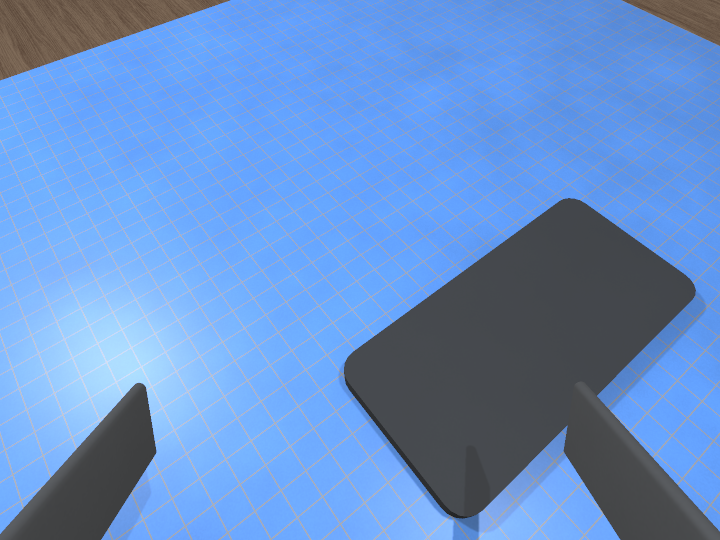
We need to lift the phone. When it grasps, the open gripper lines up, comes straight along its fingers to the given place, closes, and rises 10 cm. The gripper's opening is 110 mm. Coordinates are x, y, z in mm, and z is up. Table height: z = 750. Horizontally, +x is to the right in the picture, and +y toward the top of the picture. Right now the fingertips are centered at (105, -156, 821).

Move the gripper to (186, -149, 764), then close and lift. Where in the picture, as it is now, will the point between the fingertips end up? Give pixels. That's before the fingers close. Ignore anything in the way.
(575, 440)

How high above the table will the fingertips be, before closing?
14 mm

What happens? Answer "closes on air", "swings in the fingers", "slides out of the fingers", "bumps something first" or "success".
bumps something first

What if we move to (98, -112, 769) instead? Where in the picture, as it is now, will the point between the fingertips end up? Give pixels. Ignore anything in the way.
(343, 344)

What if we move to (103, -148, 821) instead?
(355, 390)
